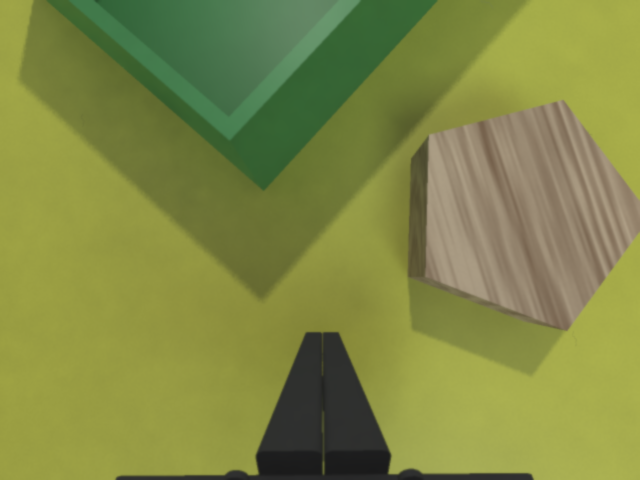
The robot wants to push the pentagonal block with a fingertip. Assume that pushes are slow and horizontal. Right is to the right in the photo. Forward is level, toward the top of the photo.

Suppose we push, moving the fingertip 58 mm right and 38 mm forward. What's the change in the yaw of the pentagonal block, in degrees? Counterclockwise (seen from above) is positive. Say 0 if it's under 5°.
0

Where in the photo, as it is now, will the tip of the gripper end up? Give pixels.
(489, 225)

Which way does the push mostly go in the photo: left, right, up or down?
right

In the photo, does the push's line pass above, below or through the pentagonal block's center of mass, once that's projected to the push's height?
Through it
